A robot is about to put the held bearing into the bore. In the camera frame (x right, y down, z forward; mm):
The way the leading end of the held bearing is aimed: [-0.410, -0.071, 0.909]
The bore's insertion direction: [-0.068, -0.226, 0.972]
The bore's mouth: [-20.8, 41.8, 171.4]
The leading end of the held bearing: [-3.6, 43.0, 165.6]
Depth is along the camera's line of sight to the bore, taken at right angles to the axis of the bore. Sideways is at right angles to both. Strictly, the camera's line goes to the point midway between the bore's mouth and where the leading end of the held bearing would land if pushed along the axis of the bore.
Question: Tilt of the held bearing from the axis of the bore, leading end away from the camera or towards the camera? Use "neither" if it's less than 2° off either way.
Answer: Away
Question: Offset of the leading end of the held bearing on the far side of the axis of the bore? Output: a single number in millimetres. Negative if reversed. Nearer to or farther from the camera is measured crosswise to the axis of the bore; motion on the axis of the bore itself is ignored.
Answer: -0.6
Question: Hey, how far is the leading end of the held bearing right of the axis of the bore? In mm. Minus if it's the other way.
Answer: 16.7
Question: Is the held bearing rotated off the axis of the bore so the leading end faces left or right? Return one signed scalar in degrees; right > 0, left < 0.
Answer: -20
